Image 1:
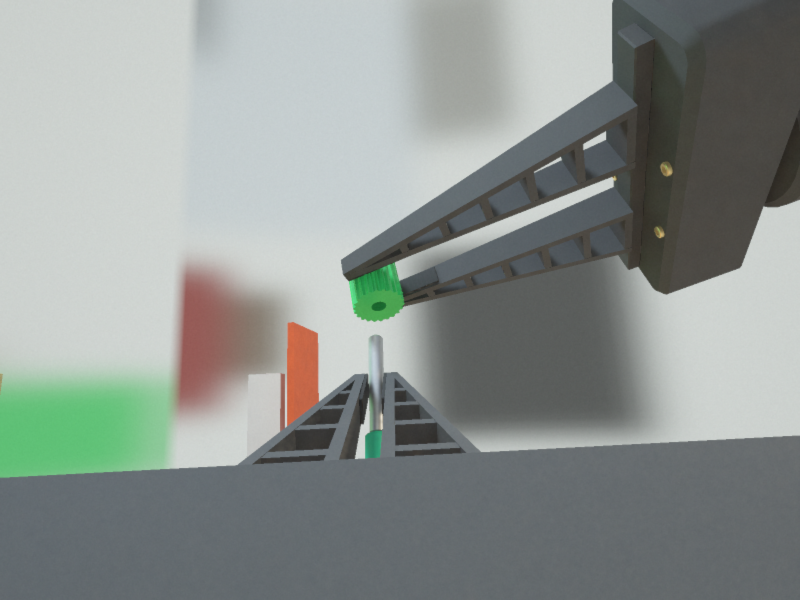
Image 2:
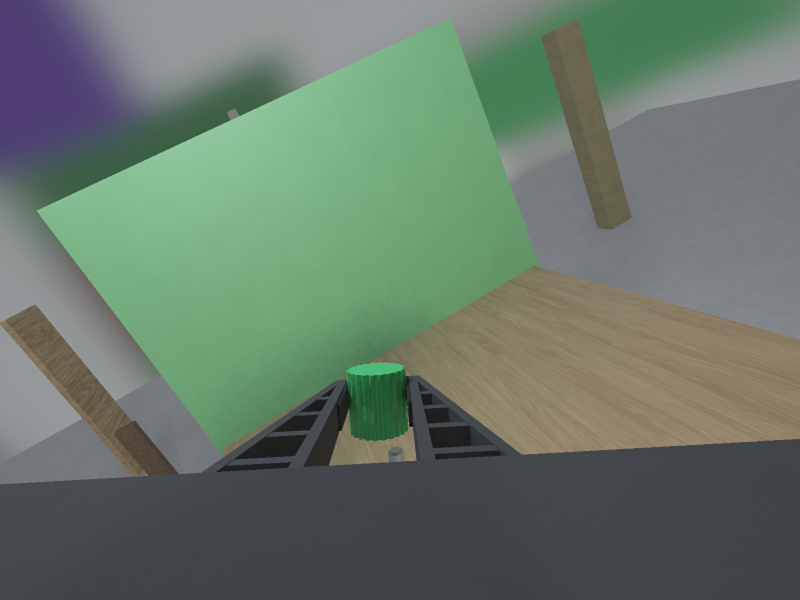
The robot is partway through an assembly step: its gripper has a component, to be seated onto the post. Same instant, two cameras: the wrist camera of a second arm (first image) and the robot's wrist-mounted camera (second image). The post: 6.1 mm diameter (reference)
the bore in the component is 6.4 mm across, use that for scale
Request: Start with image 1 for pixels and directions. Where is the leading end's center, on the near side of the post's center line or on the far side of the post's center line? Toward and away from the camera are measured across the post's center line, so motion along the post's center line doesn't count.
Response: near side

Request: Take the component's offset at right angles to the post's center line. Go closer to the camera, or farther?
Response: Farther.

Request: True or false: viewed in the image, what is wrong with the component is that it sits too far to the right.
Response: True

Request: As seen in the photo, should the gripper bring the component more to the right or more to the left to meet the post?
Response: It should bring it more to the left.

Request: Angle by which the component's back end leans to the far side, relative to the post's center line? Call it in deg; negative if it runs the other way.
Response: 7

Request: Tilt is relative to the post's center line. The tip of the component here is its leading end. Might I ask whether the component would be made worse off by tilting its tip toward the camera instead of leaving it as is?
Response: Yes

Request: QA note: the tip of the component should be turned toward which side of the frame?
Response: Left
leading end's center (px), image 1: (378, 306)
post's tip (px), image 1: (375, 336)
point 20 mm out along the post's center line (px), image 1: (374, 297)
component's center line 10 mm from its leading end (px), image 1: (375, 288)
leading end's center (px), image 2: (379, 430)
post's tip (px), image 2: (395, 449)
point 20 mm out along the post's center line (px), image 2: (389, 403)
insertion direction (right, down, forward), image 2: [0.10, 0.97, 0.23]
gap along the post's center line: 11.4 mm
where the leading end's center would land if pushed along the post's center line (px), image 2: (382, 456)
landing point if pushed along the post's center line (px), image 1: (379, 330)

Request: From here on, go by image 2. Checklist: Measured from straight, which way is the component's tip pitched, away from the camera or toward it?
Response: The tip is pitched 9° toward the camera.
